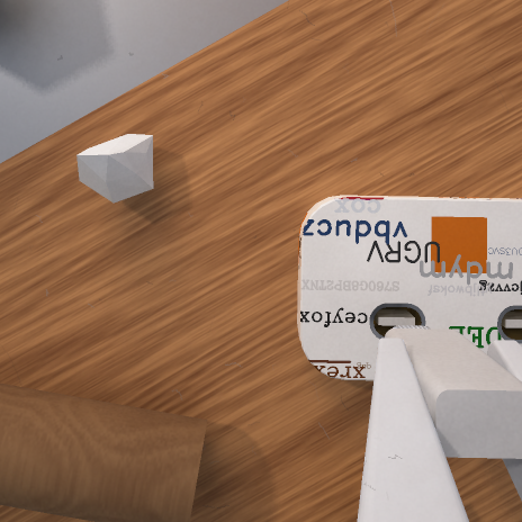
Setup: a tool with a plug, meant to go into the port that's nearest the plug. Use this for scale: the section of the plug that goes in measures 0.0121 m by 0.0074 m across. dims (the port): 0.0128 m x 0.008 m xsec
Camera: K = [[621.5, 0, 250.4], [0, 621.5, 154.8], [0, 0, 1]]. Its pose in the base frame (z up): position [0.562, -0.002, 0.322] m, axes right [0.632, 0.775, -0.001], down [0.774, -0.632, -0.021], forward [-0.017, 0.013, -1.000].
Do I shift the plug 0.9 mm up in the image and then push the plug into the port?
Yes. It's already straight, so go ahead.
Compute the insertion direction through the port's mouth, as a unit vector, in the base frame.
[0.00, 0.00, -1.00]
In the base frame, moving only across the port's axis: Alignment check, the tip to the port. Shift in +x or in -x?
-x
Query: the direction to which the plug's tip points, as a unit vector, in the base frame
[0.00, 0.00, -1.00]
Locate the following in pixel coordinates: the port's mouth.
(397, 322)
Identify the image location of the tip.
(410, 340)
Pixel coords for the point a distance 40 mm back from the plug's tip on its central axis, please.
(468, 402)
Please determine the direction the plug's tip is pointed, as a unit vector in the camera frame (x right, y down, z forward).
[0.00, 0.02, 1.00]
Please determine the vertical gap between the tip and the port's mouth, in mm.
14.3 mm
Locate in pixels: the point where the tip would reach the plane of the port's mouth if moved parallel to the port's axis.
(397, 325)
